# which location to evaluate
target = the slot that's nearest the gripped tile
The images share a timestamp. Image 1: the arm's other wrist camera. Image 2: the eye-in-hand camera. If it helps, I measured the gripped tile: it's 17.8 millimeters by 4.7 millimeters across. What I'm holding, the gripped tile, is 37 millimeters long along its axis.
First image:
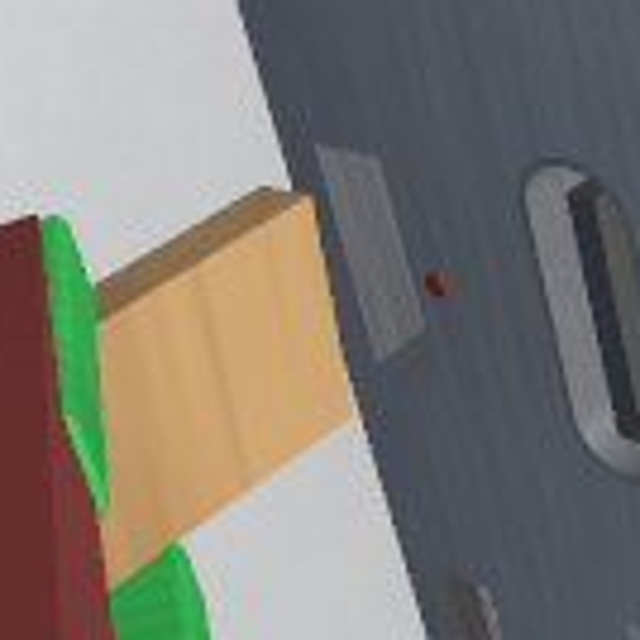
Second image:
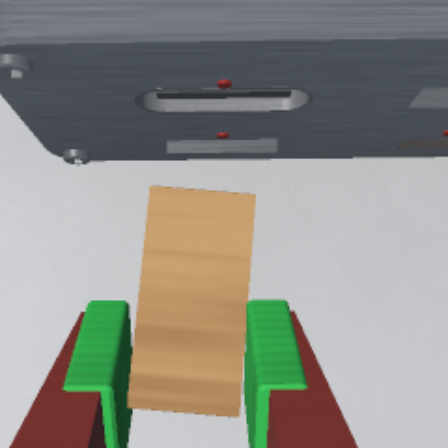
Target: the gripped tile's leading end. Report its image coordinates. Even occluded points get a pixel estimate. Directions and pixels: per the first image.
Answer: (310, 301)

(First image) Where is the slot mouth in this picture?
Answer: (378, 266)

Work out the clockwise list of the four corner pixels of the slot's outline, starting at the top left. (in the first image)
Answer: (313, 144), (379, 157), (440, 385), (377, 363)

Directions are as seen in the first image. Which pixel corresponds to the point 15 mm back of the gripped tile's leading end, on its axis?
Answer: (160, 399)

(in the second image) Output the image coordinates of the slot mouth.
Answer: (222, 146)

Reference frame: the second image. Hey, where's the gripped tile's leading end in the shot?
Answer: (202, 194)

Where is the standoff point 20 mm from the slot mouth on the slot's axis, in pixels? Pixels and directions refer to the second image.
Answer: (223, 258)

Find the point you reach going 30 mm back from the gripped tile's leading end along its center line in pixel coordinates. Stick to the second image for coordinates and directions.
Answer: (187, 370)

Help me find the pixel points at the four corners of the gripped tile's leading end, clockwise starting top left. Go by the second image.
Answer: (149, 184), (256, 193), (253, 202), (151, 194)

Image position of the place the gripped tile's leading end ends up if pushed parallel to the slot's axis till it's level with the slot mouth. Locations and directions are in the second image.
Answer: (202, 139)

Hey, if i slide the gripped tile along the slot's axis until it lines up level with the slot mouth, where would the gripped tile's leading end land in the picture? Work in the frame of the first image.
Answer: (403, 237)

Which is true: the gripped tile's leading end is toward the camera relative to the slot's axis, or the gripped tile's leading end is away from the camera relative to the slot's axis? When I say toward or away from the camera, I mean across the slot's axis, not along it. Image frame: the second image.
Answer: toward

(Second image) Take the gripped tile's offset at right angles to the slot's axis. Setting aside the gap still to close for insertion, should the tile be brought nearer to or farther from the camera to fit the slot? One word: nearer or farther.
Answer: farther

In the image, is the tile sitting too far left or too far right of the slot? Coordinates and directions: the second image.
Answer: Left

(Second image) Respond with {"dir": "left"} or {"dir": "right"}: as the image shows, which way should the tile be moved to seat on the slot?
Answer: {"dir": "right"}

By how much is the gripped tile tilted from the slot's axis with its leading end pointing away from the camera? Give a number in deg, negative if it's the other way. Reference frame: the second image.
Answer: 6

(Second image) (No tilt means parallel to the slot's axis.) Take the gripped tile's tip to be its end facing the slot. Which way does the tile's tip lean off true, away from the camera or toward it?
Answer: Away

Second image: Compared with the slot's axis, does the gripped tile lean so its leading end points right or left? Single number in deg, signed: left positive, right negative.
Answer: -5

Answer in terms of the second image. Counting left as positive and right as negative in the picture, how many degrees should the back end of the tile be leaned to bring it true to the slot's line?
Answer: -5°

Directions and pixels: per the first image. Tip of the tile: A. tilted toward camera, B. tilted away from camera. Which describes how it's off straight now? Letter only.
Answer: B

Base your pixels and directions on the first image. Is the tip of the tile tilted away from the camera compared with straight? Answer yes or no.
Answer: yes
